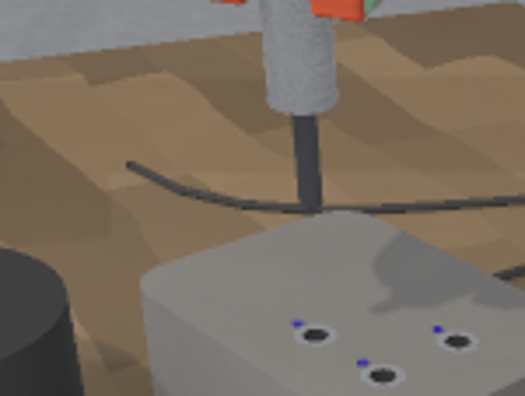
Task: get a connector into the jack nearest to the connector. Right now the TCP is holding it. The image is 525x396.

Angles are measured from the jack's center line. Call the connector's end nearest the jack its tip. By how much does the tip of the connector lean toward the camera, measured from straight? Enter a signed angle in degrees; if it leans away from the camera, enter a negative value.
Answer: -4°

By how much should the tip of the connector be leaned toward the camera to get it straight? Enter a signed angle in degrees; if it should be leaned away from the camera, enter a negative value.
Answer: 4°

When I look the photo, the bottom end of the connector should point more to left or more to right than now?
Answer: left

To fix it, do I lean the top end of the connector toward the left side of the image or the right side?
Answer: Right side
